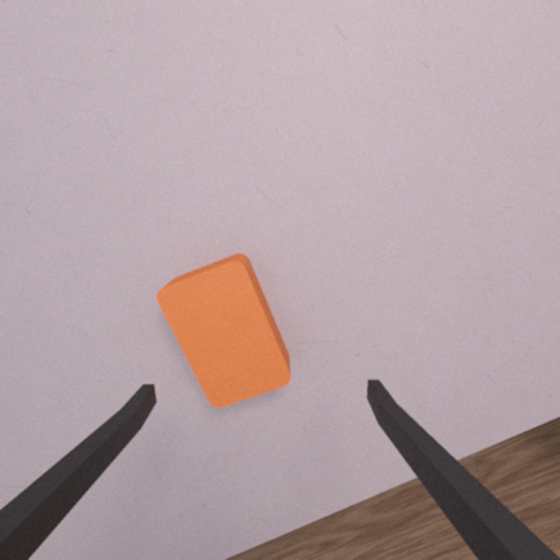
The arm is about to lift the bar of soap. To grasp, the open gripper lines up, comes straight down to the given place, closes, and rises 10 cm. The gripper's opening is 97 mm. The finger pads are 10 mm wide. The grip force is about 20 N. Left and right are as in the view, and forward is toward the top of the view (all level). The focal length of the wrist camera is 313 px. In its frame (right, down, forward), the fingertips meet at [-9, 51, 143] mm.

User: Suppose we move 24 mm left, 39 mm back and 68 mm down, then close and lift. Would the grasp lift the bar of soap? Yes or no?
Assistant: No
